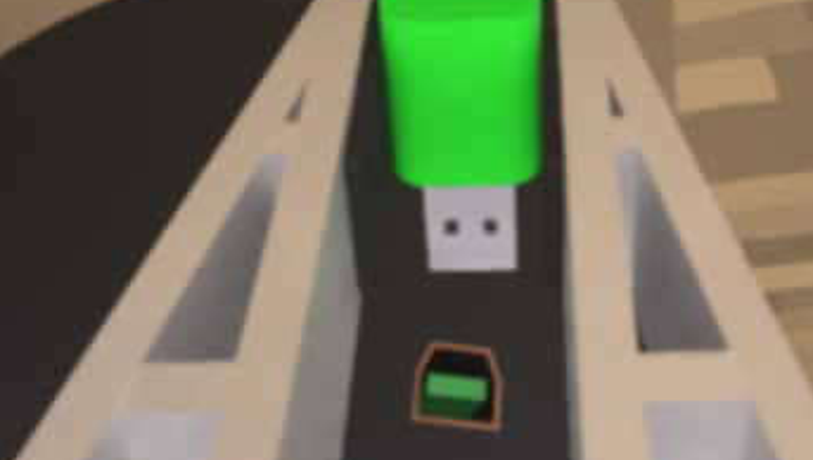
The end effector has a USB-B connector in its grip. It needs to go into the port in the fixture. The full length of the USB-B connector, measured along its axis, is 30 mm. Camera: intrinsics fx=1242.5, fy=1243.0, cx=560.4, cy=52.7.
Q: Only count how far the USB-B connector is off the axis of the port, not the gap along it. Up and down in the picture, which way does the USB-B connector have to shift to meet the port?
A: Down
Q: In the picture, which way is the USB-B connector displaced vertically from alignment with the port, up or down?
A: Up
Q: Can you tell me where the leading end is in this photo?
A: (474, 244)
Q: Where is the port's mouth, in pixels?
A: (458, 384)
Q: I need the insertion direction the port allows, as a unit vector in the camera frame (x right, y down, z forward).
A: [-0.29, 0.52, 0.80]
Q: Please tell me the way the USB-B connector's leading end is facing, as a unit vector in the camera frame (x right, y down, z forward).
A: [0.00, 0.82, 0.57]
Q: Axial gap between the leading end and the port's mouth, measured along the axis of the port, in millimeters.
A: 24.8 mm
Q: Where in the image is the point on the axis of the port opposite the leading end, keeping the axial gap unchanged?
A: (516, 304)
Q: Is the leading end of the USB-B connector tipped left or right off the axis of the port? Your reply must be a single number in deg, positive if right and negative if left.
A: 15.2
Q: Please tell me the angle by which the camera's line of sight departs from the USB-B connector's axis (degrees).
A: 46.3 degrees
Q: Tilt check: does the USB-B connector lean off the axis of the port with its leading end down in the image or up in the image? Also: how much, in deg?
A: down, 22.0 degrees
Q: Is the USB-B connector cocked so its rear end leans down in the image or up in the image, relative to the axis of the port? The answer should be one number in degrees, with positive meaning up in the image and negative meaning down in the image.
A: 22.0
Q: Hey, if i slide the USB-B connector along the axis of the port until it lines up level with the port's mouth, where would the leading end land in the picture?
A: (423, 332)
